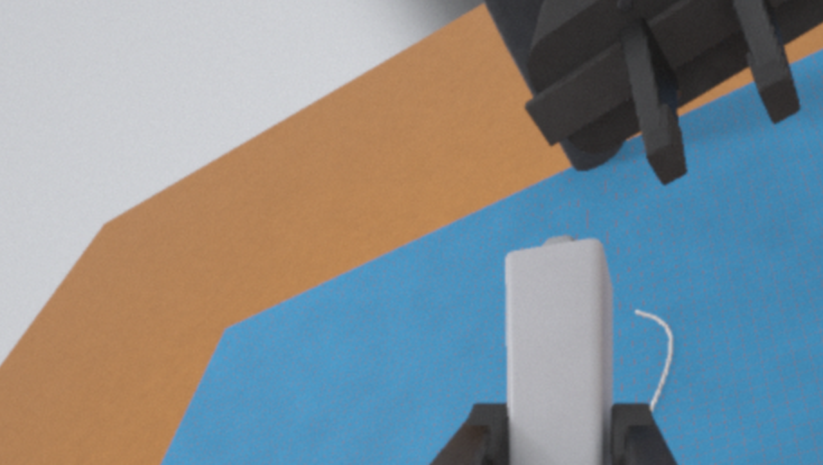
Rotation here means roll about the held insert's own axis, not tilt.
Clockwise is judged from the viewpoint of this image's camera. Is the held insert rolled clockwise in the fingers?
No
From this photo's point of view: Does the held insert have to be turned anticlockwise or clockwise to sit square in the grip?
Clockwise
